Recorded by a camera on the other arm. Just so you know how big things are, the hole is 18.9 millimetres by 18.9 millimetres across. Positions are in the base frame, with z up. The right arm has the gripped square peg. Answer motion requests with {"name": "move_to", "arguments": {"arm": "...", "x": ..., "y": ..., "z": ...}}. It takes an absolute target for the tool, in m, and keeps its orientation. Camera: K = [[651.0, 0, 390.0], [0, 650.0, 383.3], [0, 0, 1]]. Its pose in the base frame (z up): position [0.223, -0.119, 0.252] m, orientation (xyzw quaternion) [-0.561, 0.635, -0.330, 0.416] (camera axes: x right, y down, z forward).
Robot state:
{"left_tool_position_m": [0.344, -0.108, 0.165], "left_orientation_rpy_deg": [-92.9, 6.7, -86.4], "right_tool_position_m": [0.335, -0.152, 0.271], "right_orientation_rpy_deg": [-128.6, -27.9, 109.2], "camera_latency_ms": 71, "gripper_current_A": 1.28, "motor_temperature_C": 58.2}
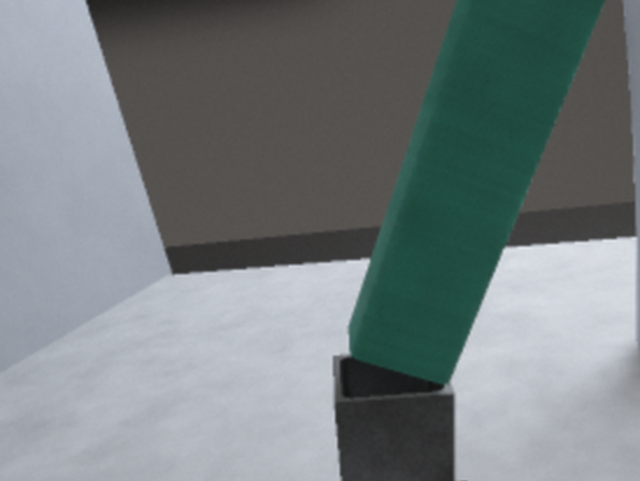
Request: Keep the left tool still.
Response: {"name": "move_to", "arguments": {"arm": "left", "x": 0.344, "y": -0.108, "z": 0.165}}
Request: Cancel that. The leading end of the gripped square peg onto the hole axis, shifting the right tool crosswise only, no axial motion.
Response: {"name": "move_to", "arguments": {"arm": "right", "x": 0.337, "y": -0.151, "z": 0.271}}
